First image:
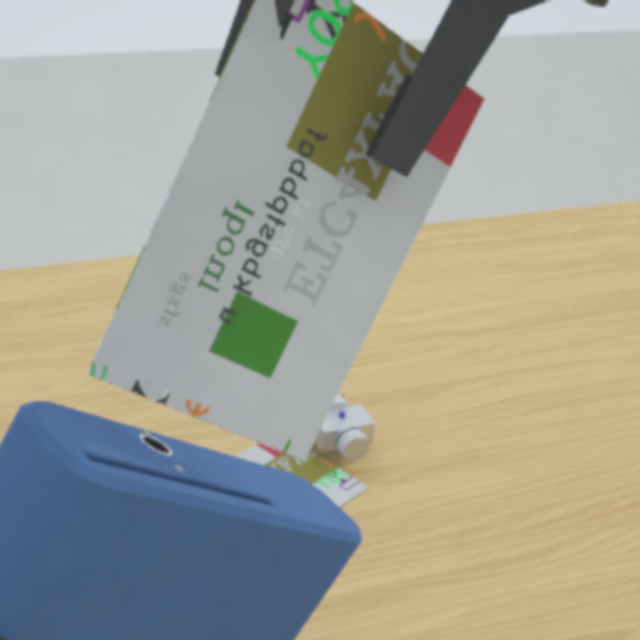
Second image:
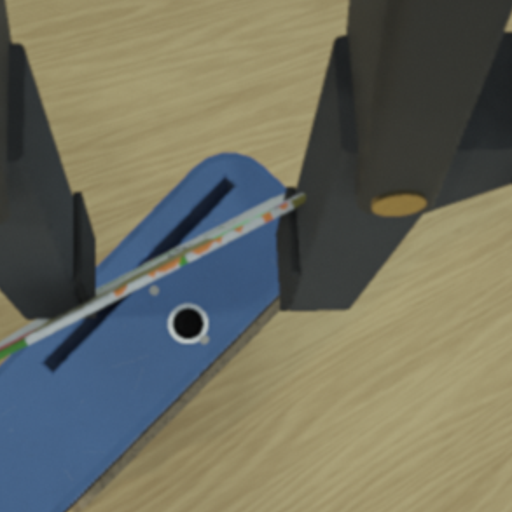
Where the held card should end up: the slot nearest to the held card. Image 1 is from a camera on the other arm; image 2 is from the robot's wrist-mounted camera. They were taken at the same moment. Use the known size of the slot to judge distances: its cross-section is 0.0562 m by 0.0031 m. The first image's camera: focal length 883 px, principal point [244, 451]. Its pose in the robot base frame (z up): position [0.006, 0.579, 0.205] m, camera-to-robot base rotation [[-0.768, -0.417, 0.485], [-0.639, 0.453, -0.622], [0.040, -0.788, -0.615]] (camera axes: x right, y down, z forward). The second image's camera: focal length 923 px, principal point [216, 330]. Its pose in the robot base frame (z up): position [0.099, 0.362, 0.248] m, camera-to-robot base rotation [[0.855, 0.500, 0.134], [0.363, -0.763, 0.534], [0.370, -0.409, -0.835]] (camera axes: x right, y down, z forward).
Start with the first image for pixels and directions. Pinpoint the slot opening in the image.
[189, 481]

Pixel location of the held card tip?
[202, 420]

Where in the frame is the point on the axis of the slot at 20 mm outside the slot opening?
[237, 404]

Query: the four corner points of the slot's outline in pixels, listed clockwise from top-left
[83, 451], [268, 498], [275, 505], [90, 460]

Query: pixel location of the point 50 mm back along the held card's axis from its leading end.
[307, 199]

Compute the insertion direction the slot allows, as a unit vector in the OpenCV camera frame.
[-0.52, 0.82, 0.24]

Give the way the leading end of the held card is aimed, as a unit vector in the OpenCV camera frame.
[-0.43, 0.89, 0.15]

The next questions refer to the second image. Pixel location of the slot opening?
[138, 274]

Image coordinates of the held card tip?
[151, 263]

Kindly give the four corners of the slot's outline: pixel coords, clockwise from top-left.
[225, 175], [235, 185], [52, 372], [42, 362]

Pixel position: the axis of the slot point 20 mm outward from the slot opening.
[125, 268]

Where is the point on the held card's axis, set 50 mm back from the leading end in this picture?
[147, 271]

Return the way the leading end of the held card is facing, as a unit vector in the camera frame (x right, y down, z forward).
[-0.06, -0.10, 0.99]

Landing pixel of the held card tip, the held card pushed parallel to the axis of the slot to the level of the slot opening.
[158, 267]

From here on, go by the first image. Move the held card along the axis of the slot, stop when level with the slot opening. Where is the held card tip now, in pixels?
[170, 472]

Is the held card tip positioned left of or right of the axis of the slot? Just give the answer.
left

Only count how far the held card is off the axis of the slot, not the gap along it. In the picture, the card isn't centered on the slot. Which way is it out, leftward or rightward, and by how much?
Leftward, 4 mm

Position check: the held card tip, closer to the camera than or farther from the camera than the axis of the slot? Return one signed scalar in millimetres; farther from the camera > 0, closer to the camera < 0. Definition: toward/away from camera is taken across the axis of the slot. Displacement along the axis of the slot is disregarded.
-2

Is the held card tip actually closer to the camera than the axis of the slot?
yes

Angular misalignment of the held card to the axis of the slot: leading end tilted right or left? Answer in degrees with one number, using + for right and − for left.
6

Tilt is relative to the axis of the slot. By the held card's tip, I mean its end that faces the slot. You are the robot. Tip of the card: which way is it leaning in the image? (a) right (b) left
a

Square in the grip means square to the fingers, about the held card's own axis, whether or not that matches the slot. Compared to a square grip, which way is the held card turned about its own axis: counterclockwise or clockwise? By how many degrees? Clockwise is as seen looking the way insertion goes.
counterclockwise, 26°

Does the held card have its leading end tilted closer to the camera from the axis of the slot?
yes

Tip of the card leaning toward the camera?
Yes

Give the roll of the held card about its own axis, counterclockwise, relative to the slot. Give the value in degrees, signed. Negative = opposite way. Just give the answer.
-18

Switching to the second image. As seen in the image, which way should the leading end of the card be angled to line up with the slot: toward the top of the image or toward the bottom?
bottom

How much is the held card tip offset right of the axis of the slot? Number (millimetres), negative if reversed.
4
